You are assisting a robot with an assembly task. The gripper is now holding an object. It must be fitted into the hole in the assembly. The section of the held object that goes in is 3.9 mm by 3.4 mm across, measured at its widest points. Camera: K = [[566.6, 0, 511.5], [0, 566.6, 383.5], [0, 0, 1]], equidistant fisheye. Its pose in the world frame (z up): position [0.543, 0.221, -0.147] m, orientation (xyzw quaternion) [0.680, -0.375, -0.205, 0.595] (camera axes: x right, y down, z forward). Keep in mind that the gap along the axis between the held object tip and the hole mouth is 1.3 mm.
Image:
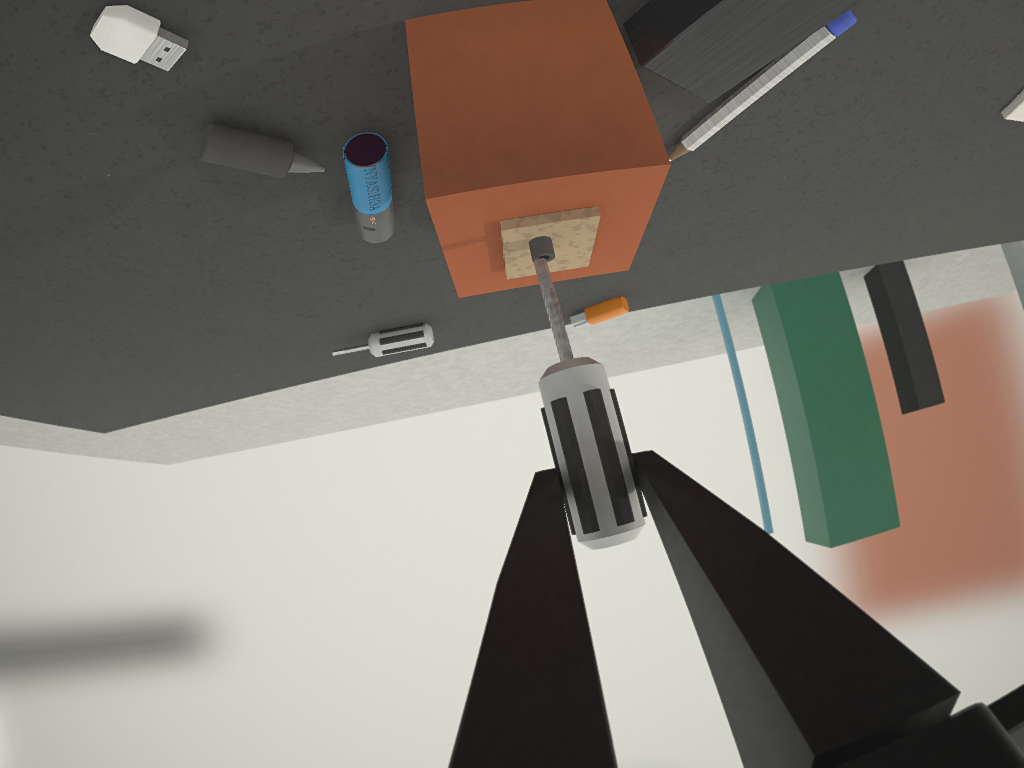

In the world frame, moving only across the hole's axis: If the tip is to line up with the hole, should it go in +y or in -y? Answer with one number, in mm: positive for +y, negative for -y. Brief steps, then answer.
Move right ≈ 1.3 mm, along [0.74, -0.67, 0.00]
Move away from the camera ≈ 2.1 mm, along [-0.67, -0.74, 0.00]
y: 1.3 × -0.67 + 2.1 × -0.74 = -2.4 mm
Final answer: -2.4
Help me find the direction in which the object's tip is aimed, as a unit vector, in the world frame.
[-0.04, 0.05, -1.00]
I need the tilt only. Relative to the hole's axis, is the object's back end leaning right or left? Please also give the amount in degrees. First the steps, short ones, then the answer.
Tip at (539, 260)
50 mm back along its center line: (584, 424)
If it were straight, that would be at (572, 427)
The difference has a component of 11.8 px right
At about 3.66 px/mm, that's 11.8 / 3.66 = 3.2 mm
Its back end leans asin(3.2 / 50) = 4° that way, so its tip points left
Final answer: Right, 4 degrees
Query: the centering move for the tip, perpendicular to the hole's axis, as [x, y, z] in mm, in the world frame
[-0.4, -2.4, 0.0]
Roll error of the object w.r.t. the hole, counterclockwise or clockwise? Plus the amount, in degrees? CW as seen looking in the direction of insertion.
Hard to tell from this view: probably between 29 degrees clockwise and 6 degrees counterclockwise. A closer look or another angle would help.
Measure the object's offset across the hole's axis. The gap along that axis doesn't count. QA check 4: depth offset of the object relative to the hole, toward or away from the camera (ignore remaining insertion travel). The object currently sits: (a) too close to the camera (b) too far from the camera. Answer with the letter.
a
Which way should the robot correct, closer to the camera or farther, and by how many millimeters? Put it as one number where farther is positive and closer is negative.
+2.1 mm
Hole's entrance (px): (543, 258)
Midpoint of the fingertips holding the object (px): (594, 467)
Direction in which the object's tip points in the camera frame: [-0.23, -0.95, 0.21]
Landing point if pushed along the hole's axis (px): (538, 256)
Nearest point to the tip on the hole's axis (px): (544, 262)
